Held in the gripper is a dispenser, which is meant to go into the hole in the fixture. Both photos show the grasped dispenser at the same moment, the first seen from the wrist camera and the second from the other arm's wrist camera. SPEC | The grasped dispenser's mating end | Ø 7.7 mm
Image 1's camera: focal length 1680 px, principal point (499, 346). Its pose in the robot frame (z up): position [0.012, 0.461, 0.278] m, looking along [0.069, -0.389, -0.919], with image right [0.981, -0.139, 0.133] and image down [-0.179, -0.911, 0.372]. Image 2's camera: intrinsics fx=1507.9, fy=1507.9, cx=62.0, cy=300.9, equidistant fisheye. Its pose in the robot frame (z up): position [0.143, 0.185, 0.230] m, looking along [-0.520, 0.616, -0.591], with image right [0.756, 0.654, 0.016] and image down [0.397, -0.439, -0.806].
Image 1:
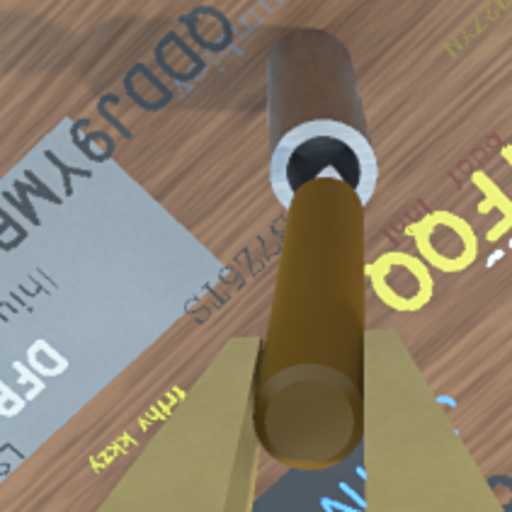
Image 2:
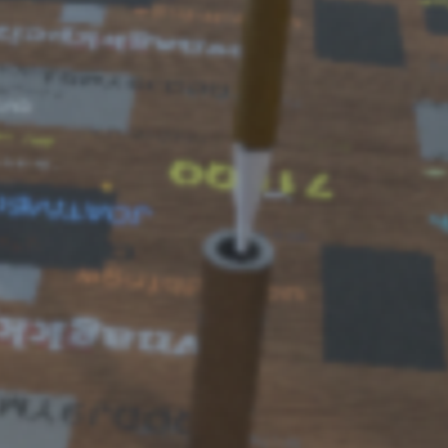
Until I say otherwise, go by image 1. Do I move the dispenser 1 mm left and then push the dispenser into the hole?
No. Tilt the dispenser's tail end 3° right and 5° to the far side, pivoting on its tip. Then make that move, and push it straight in.
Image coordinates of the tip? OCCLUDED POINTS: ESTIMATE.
(329, 171)
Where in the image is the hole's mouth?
(323, 172)
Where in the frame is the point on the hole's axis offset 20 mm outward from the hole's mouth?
(329, 217)
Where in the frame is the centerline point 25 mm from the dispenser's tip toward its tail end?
(326, 214)
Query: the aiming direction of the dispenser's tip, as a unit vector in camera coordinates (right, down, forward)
[-0.08, -0.30, 0.95]
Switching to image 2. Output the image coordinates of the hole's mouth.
(238, 249)
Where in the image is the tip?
(241, 250)
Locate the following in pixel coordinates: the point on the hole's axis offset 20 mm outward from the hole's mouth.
(247, 164)
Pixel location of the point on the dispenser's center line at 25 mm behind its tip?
(254, 137)
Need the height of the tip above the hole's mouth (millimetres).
0
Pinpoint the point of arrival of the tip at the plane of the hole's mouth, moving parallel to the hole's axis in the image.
(241, 251)
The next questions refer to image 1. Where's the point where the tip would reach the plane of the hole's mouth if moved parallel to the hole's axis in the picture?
(329, 171)
